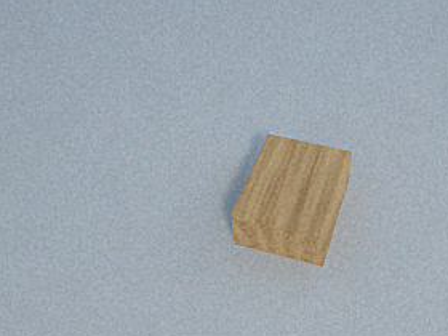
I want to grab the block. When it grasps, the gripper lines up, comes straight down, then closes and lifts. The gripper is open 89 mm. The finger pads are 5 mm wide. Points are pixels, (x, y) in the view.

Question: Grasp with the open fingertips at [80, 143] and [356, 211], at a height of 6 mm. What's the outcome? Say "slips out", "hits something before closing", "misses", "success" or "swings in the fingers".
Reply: success
